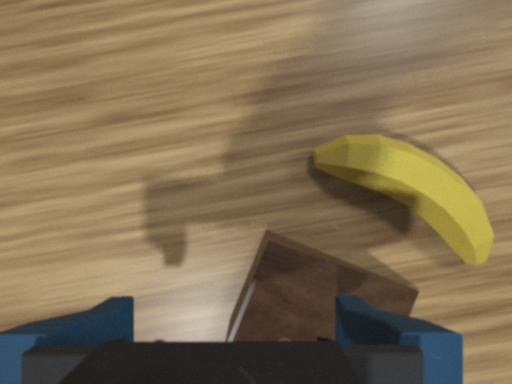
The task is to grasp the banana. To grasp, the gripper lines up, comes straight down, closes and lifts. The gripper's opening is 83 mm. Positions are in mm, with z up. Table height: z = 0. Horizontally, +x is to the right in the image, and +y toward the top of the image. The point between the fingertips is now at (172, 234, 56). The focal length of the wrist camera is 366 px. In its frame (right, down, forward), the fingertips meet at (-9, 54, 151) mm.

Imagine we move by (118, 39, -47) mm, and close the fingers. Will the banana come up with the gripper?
Yes

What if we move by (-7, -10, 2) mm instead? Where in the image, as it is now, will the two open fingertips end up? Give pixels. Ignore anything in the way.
(116, 349) and (319, 348)

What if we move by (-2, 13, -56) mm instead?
(163, 264) and (310, 264)

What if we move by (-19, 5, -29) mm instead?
(116, 292) and (284, 292)
